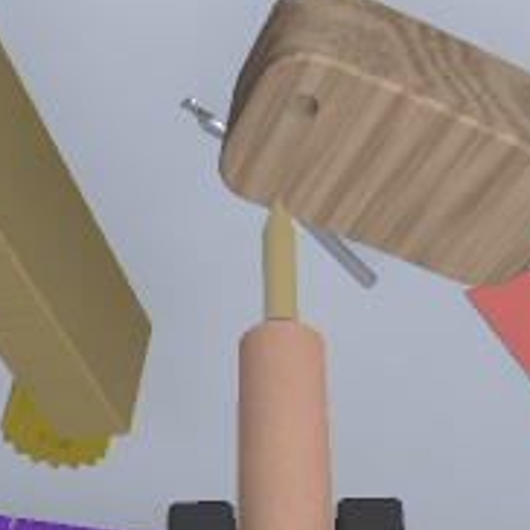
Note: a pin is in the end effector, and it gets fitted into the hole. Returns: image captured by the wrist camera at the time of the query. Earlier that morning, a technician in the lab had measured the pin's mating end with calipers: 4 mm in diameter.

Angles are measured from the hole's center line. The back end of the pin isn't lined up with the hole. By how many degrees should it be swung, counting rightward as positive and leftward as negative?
-7°

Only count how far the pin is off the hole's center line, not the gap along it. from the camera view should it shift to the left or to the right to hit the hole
to the right

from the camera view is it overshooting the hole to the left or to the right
to the left

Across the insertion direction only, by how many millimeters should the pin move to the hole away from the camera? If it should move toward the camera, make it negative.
+2 mm

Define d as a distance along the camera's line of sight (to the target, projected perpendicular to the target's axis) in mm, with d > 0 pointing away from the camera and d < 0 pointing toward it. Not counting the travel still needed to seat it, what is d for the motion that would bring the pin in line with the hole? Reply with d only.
2

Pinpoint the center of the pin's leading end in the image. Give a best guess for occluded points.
(277, 198)

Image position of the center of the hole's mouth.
(302, 105)

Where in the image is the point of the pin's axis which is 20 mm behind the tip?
(280, 318)

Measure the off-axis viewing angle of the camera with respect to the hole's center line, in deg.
38 deg

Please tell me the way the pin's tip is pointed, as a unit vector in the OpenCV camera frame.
[-0.01, -0.88, 0.47]

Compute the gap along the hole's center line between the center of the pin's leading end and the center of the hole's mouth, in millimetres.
23 mm

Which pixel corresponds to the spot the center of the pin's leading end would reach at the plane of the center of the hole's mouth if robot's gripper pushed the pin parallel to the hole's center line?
(293, 93)

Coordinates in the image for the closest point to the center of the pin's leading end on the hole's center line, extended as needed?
(287, 211)

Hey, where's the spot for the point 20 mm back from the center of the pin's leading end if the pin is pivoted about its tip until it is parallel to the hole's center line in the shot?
(260, 315)
